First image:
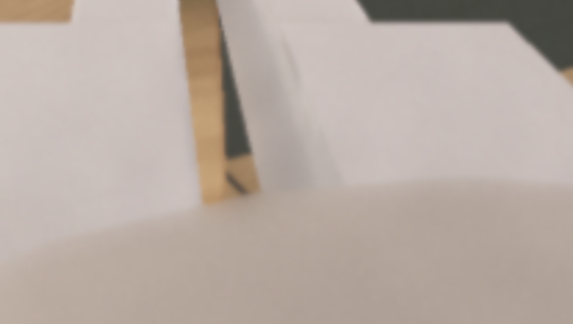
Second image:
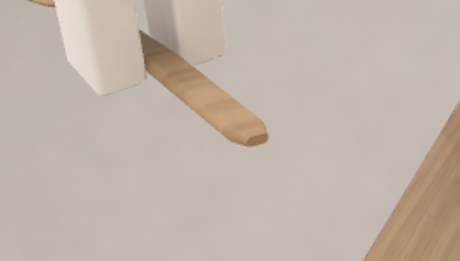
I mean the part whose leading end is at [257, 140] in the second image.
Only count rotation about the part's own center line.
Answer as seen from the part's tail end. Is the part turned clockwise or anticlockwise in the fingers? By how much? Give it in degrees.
10 deg anticlockwise
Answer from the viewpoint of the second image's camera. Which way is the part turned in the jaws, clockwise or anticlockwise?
clockwise
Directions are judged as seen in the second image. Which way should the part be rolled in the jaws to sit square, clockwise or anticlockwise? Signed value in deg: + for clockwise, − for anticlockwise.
-10
